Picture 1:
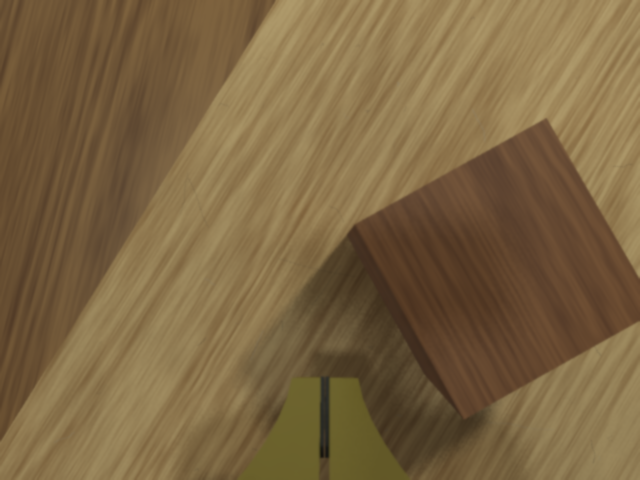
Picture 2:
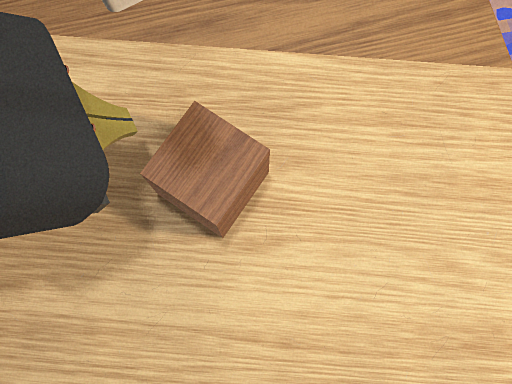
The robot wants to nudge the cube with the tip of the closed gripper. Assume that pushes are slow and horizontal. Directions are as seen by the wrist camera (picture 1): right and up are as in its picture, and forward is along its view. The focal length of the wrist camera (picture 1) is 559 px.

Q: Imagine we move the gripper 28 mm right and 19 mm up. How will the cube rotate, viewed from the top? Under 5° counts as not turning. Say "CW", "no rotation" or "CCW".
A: no rotation

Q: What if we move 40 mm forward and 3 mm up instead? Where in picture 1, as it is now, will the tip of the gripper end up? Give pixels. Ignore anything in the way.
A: [323, 340]

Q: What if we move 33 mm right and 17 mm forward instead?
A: [444, 367]
